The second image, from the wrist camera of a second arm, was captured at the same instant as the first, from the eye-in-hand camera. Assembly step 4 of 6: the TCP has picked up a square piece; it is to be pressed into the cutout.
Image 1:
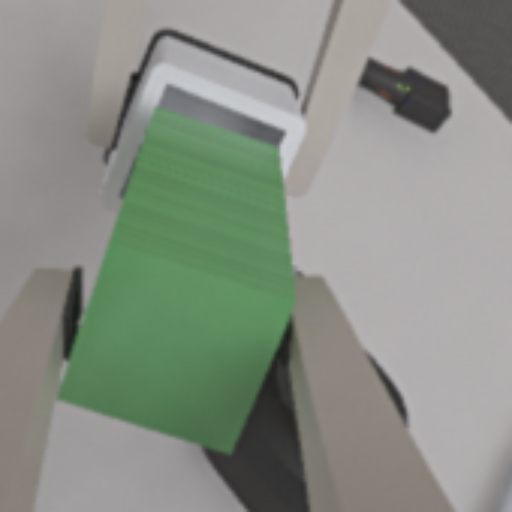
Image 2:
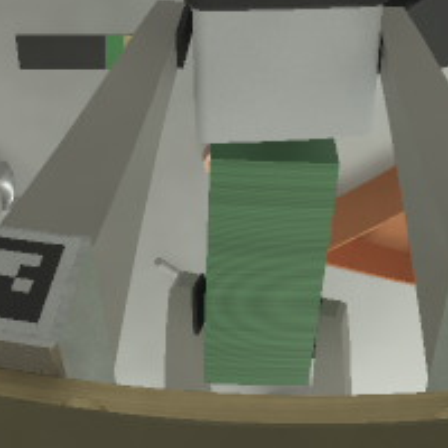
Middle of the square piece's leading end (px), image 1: (196, 185)
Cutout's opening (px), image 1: (202, 164)
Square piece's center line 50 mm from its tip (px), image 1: (183, 278)
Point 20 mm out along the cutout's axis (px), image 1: (203, 195)
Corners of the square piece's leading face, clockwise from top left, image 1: (155, 105), (279, 147), (236, 262), (115, 222)
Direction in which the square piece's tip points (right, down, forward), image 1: [0.06, -0.20, 0.98]
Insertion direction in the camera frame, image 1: [0.01, -0.22, 0.97]
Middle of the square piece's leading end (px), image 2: (272, 128)
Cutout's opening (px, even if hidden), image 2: (276, 97)
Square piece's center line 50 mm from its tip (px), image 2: (260, 283)
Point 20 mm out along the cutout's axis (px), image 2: (275, 169)
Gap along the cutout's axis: 9.7 mm
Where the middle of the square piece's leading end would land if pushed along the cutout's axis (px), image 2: (273, 93)
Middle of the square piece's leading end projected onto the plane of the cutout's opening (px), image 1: (196, 171)
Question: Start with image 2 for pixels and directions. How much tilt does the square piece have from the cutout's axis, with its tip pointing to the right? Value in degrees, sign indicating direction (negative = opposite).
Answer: 3
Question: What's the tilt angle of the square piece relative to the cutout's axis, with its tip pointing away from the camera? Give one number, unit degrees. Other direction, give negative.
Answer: 0
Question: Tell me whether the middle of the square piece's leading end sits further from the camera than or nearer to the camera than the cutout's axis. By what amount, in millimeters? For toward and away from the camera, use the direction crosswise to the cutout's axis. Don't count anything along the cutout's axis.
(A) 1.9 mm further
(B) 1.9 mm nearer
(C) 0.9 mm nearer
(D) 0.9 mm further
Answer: A
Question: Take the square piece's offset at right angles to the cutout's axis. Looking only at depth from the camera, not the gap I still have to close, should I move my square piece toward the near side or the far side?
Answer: Toward the near side.
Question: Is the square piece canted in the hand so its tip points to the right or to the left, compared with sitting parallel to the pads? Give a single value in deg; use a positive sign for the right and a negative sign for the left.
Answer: 3
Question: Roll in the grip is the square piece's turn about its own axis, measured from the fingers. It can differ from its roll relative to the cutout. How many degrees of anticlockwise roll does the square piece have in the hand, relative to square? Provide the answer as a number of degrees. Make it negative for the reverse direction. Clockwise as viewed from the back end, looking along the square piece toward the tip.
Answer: -17
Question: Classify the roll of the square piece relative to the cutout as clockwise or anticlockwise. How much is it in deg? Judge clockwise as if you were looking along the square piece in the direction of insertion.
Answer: Anticlockwise, 4°
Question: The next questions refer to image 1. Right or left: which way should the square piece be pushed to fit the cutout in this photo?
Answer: It should be pushed to the right.
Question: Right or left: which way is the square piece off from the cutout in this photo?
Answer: It's off to the left.
